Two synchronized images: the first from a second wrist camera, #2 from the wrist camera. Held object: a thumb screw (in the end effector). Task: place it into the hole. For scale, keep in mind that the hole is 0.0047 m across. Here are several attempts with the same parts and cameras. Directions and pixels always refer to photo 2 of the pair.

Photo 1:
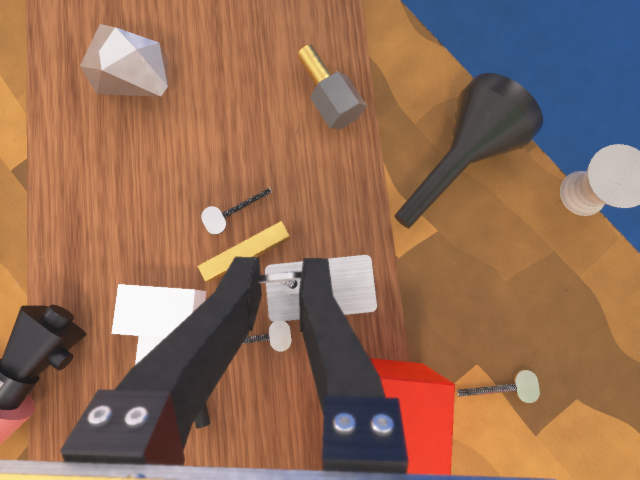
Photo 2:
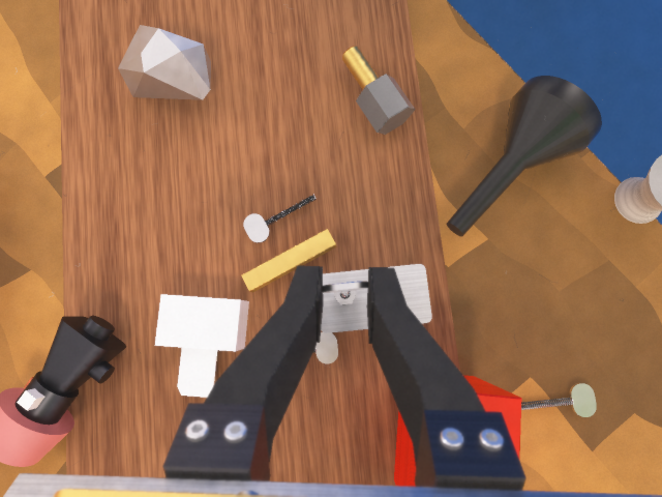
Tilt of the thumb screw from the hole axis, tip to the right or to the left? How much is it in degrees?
0°
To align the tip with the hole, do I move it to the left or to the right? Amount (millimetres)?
0 mm
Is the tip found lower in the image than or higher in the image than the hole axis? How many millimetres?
0 mm
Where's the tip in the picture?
(345, 292)
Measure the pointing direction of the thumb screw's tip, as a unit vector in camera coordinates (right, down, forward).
[0.03, 0.15, 0.99]
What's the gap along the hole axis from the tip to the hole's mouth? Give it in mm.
Hard to tell at this size: roughly 0 to 19 mm. A closer look would settle it.

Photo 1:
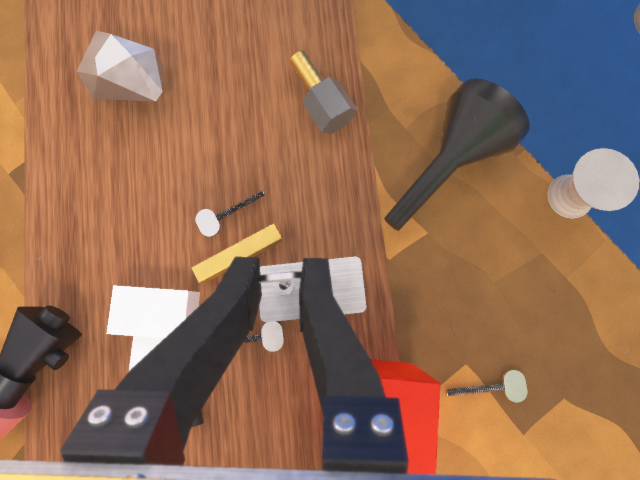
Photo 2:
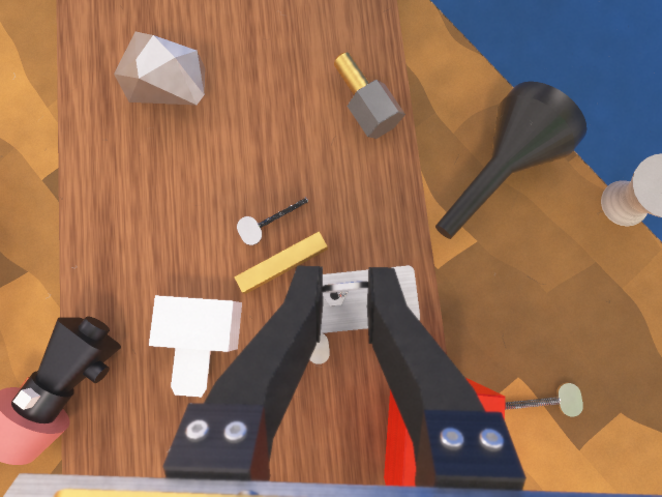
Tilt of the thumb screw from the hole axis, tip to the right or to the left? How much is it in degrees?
2° left
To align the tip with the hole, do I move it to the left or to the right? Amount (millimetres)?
3 mm left
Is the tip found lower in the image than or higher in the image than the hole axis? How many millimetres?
0 mm
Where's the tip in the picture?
(341, 293)
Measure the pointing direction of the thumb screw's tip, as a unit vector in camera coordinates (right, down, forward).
[-0.01, 0.15, 0.99]
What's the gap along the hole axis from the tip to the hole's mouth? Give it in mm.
Hard to tell at this size: roughly 0 to 23 mm. A closer look would settle it.

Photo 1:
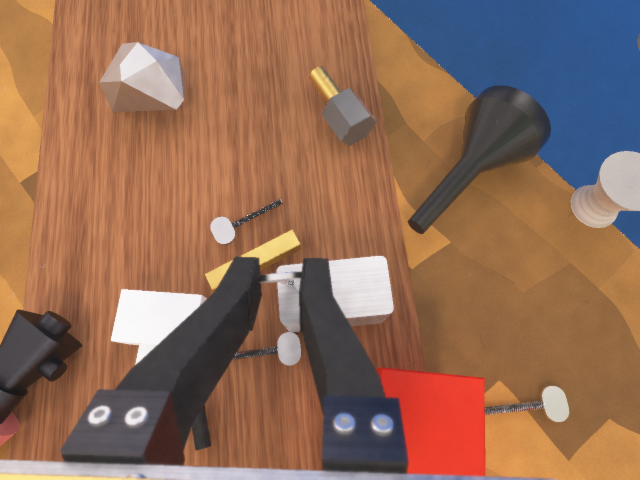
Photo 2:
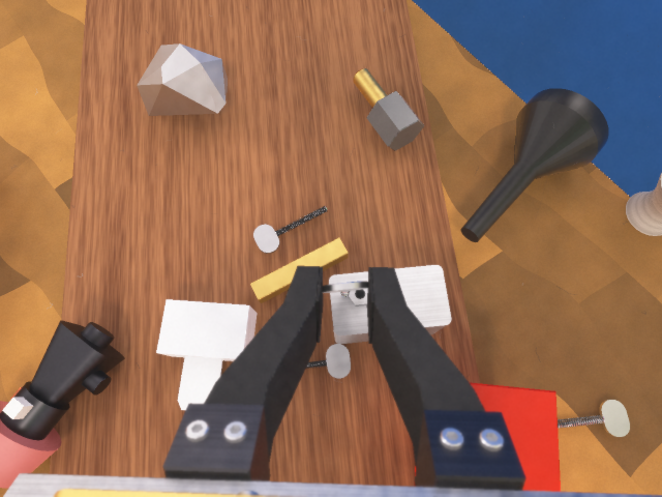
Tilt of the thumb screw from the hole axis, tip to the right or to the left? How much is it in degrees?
1° right
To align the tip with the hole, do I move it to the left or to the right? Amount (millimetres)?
7 mm right
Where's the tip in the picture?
(345, 292)
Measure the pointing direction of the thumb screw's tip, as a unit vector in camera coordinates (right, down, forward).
[0.03, 0.15, 0.99]
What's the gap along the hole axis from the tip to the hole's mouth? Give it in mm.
3 mm

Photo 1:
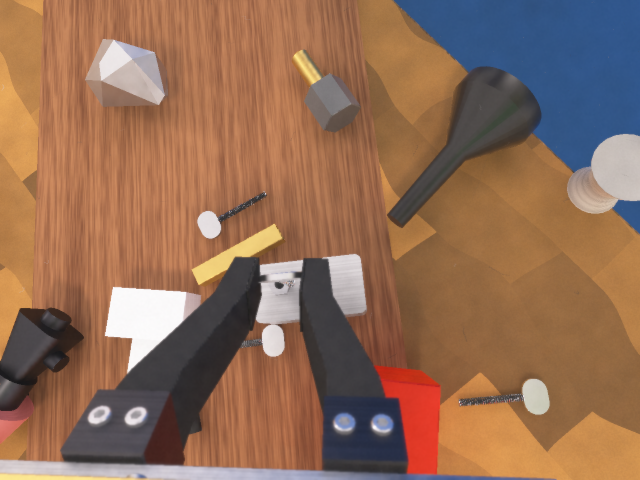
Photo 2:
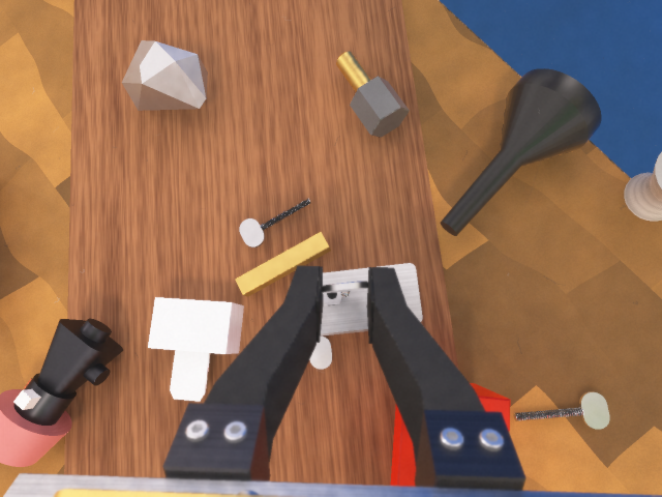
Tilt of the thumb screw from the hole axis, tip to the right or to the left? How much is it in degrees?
5° left
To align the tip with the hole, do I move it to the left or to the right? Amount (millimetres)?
6 mm left
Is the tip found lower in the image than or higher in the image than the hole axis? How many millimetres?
0 mm
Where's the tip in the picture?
(345, 292)
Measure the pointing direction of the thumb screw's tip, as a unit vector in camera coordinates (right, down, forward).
[0.03, 0.15, 0.99]
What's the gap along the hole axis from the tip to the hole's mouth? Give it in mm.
6 mm

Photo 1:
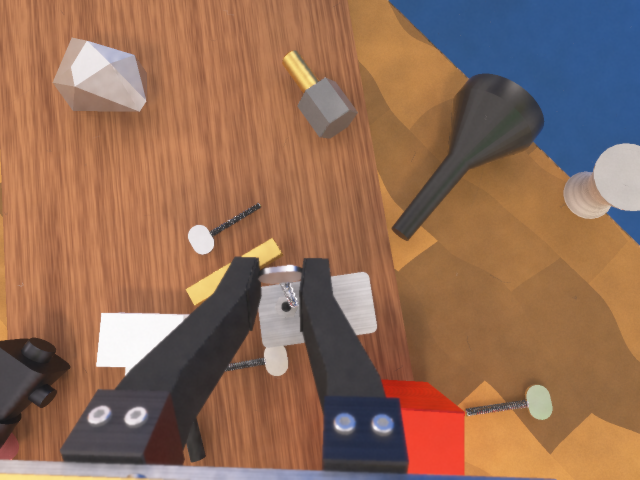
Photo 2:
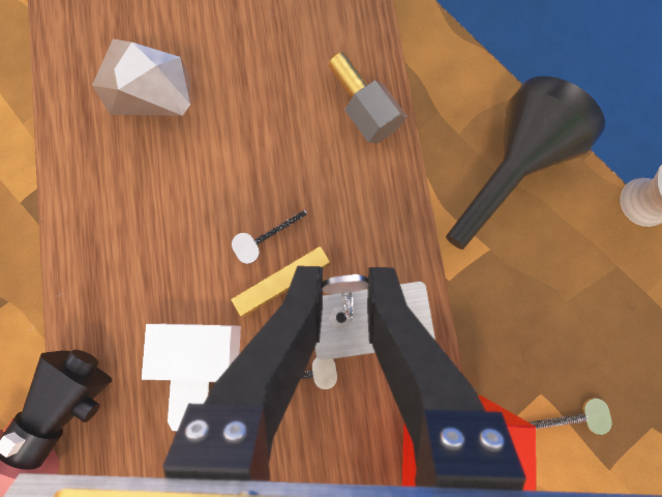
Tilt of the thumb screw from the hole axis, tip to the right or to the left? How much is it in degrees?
2° right
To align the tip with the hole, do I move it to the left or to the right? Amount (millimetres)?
3 mm left
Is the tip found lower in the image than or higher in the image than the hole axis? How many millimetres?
1 mm higher
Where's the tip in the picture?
(348, 314)
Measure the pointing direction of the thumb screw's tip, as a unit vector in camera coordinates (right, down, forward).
[0.07, 0.42, 0.91]
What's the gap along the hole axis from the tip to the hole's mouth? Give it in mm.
Hard to tell at this size: roughly 0 to 8 mm. A closer look would settle it.

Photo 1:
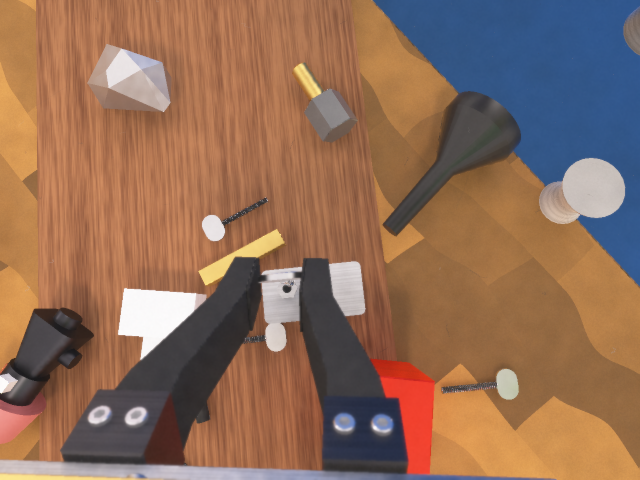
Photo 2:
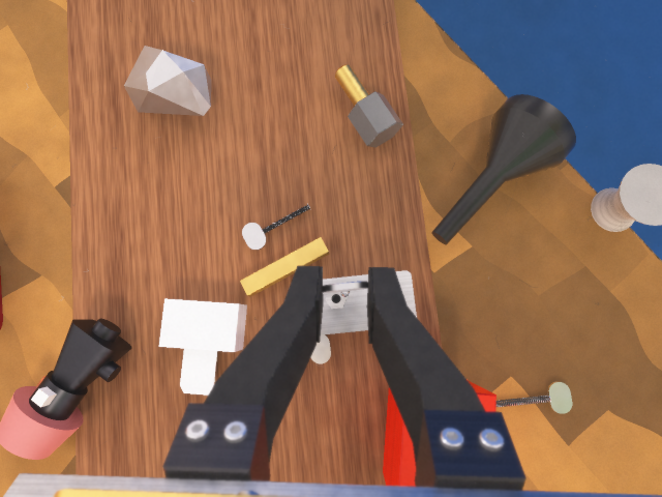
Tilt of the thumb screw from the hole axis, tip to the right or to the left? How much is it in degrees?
0°
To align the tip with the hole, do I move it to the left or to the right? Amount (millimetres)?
4 mm left
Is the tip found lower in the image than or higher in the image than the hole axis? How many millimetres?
2 mm higher
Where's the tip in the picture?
(345, 292)
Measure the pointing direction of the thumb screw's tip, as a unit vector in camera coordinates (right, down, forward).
[0.03, 0.15, 0.99]
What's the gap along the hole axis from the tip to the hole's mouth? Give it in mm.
Hard to tell at this size: roughly 11 to 35 mm. A closer look would settle it.
